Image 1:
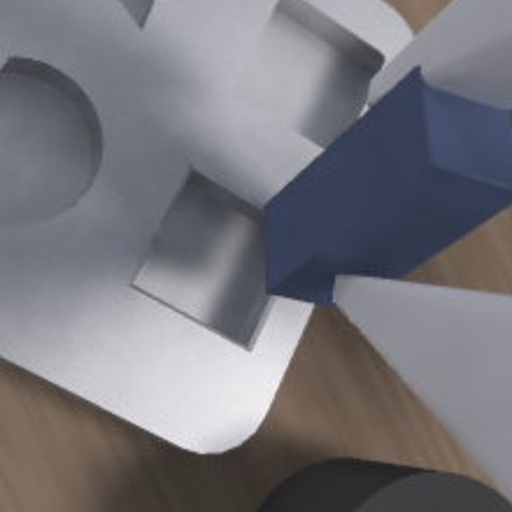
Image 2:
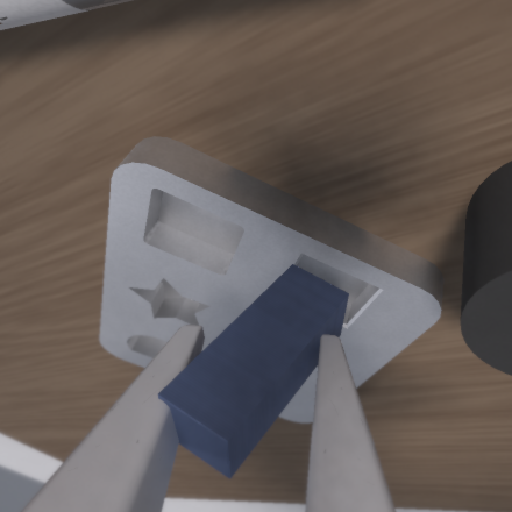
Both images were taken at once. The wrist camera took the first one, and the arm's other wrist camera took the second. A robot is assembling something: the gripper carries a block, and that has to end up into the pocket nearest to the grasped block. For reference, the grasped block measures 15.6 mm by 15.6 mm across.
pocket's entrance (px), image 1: (221, 257)
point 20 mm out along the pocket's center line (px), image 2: (307, 357)
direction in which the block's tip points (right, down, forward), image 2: [0.47, -0.54, 0.70]
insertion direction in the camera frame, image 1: [-0.40, 0.18, 0.90]
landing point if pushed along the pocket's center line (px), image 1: (281, 266)
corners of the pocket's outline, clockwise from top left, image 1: (194, 168), (302, 232), (249, 346), (134, 283)
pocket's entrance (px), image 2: (326, 294)
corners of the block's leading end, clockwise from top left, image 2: (293, 263), (349, 293), (341, 334), (289, 305)
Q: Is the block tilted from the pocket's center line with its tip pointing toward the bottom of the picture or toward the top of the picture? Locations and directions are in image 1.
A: down
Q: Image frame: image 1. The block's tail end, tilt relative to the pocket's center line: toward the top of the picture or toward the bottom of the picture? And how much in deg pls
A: 14 degrees up
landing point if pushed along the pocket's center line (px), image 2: (327, 269)
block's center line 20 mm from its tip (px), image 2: (267, 357)
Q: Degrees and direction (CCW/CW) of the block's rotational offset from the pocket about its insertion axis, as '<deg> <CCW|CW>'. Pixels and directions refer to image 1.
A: 19 CCW
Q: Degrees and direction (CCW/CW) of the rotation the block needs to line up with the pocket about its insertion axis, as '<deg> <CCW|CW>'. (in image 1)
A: 19 CW
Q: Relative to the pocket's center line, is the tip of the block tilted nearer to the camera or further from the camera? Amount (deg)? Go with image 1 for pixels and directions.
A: 15 degrees nearer
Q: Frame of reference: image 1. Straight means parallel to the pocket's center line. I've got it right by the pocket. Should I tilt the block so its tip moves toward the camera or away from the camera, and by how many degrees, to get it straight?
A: Tip away from the camera, 15°
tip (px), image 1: (305, 259)
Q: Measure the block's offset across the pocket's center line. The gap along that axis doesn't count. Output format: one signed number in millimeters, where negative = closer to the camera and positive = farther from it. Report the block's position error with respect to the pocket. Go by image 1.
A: 9.9
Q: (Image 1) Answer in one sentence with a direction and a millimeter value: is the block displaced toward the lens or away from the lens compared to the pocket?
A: It is displaced 9.9 mm away from the lens.
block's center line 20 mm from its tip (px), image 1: (377, 203)
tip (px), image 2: (317, 299)
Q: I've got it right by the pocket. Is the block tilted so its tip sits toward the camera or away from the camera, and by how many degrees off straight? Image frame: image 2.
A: Tip away from the camera, 4°
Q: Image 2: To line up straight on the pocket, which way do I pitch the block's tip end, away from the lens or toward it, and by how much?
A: Toward the lens, 4°
